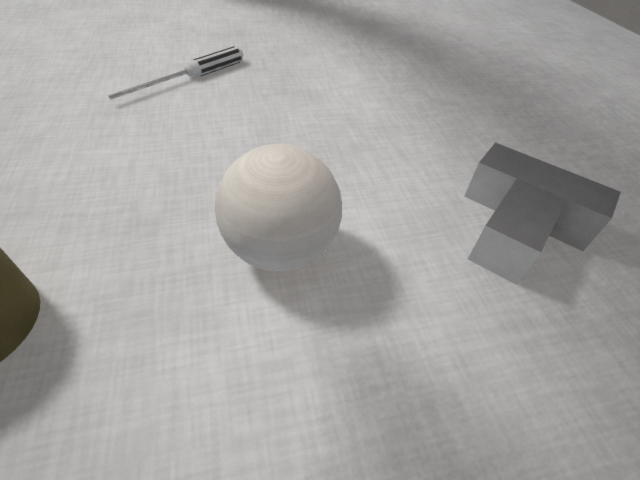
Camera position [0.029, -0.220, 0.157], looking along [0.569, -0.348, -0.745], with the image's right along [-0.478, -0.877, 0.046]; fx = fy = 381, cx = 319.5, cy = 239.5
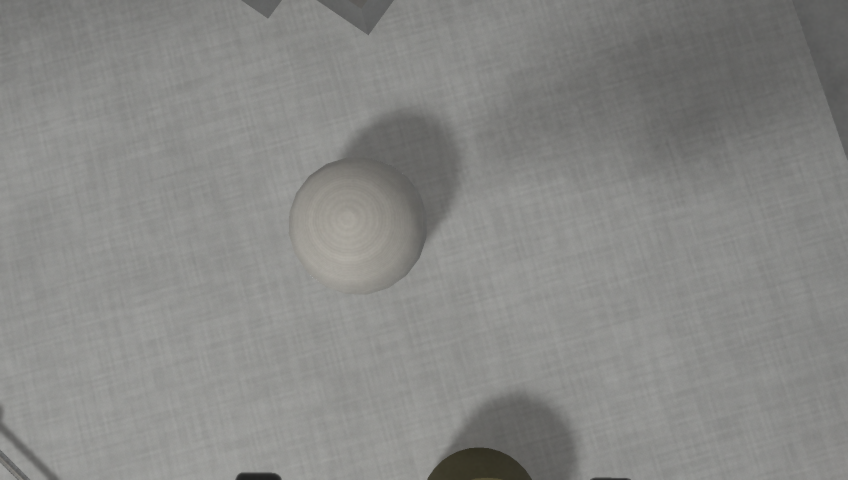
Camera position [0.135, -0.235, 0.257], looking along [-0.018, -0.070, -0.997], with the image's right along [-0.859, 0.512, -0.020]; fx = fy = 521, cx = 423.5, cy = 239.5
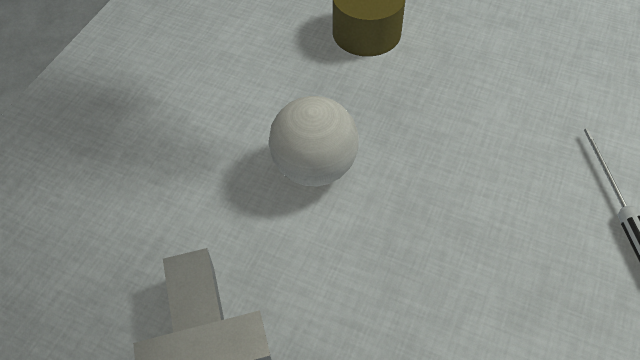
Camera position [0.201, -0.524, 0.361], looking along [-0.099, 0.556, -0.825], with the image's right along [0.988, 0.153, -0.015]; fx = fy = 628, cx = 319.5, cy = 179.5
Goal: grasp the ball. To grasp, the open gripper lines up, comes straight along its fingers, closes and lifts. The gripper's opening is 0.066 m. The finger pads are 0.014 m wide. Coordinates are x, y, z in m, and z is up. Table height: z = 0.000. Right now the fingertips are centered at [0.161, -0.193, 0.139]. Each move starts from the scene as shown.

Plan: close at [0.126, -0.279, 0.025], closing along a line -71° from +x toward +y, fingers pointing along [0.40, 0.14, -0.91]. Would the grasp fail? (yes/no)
yes

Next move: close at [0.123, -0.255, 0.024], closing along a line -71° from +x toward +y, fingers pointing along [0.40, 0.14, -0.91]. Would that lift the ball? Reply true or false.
false

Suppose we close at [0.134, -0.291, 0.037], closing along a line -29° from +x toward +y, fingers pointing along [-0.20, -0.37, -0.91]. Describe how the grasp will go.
It slips out as the fingers close.

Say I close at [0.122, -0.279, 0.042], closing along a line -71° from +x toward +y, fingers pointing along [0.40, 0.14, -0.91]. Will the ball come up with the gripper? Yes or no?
No

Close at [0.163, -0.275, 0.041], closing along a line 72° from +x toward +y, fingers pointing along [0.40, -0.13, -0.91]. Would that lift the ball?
Yes

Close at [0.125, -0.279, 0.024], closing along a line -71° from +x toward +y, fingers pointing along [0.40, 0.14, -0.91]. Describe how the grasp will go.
It slips out as the fingers close.
